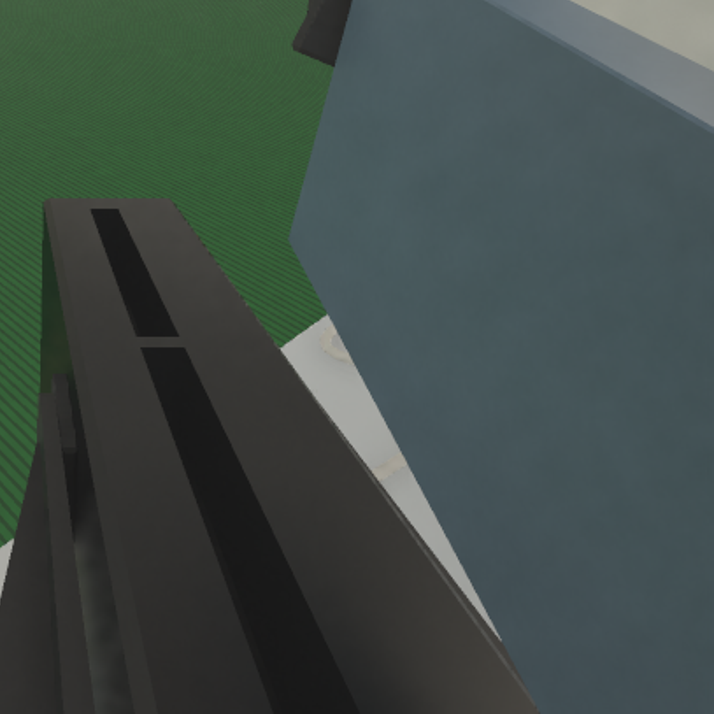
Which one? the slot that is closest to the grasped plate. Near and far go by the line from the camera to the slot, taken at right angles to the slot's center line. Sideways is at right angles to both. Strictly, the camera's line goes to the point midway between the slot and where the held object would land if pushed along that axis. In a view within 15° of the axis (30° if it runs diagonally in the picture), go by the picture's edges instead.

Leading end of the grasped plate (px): (427, 440)
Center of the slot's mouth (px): (221, 486)
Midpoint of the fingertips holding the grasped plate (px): (573, 165)
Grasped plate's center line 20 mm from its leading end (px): (514, 260)
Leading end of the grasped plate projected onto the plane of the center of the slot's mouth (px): (403, 559)
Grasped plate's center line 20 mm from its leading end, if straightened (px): (470, 226)
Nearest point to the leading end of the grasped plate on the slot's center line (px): (232, 379)

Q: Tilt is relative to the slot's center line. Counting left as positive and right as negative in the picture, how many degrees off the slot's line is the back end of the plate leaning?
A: -7°

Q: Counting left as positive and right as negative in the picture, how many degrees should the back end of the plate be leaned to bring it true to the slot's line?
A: 7°

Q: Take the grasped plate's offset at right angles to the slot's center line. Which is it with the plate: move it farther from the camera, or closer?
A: Move it farther from the camera, 2 mm.

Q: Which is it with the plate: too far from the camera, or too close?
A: Too close to the camera, 2 mm.

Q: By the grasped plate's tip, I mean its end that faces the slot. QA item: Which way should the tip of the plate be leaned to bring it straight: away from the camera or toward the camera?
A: The tip should be leaned 13° toward the camera.

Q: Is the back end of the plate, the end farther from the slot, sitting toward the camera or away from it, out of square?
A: Toward the camera

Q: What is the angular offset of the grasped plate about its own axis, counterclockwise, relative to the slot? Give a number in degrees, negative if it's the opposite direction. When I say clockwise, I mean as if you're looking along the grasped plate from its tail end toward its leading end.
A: -1
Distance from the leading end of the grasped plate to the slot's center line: 1.7 cm
